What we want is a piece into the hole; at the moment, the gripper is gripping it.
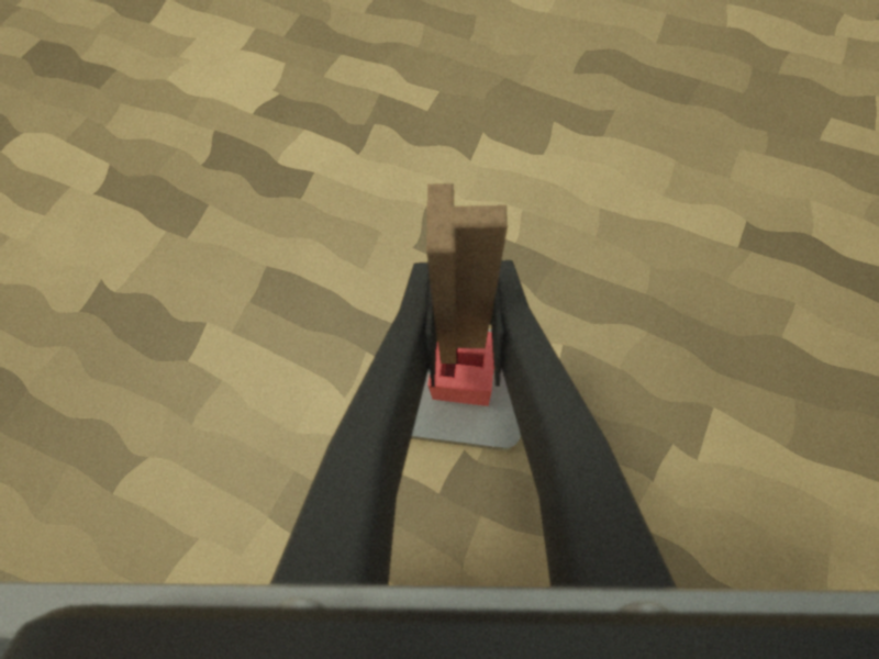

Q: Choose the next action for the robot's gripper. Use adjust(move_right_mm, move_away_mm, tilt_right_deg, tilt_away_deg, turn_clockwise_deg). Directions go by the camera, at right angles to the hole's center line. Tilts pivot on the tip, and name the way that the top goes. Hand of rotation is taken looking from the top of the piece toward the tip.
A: adjust(-0.1, 0.0, -1, 0, 7)
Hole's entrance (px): (462, 358)
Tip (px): (462, 342)
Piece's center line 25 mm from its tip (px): (463, 309)
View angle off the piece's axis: 18°
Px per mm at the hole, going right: 3.2
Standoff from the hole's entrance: 16 mm
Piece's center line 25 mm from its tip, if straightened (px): (461, 308)
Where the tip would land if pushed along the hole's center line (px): (463, 358)
